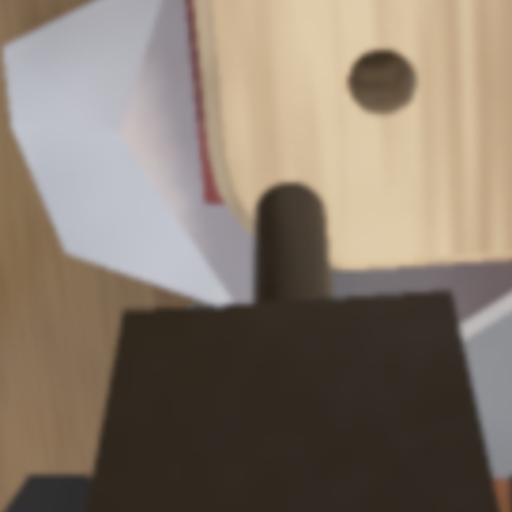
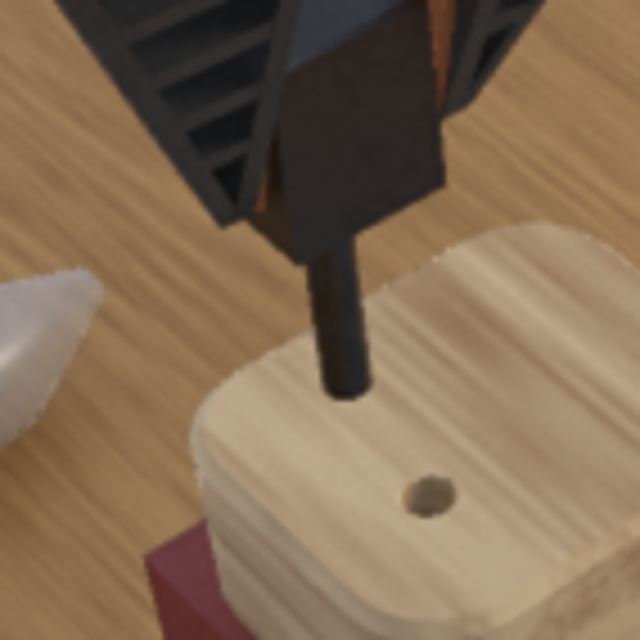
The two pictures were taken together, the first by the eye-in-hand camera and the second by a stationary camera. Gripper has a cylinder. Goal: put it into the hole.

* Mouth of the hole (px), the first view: (381, 82)
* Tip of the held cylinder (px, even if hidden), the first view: (290, 211)
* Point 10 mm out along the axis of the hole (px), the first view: (389, 126)
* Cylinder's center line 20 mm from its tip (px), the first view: (294, 365)
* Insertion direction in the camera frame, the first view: [0.09, -0.35, 0.93]
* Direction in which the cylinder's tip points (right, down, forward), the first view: [0.08, -0.37, 0.93]
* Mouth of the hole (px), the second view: (428, 495)
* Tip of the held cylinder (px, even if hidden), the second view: (347, 386)
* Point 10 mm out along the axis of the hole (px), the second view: (419, 429)
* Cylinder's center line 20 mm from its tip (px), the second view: (327, 237)
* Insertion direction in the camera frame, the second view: [-0.02, 0.71, 0.70]
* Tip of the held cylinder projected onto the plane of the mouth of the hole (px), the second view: (372, 538)
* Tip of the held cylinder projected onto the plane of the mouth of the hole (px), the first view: (289, 98)
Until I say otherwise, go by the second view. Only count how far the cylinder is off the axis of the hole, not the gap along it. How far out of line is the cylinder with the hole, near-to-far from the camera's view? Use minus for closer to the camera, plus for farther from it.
-5 mm
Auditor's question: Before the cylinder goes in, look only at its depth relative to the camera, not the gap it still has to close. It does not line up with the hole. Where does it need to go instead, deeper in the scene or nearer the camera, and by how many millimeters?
Deeper in the scene, 5 mm
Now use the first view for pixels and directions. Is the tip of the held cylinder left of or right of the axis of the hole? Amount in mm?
8 mm left
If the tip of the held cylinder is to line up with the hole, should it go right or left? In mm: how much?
8 mm right
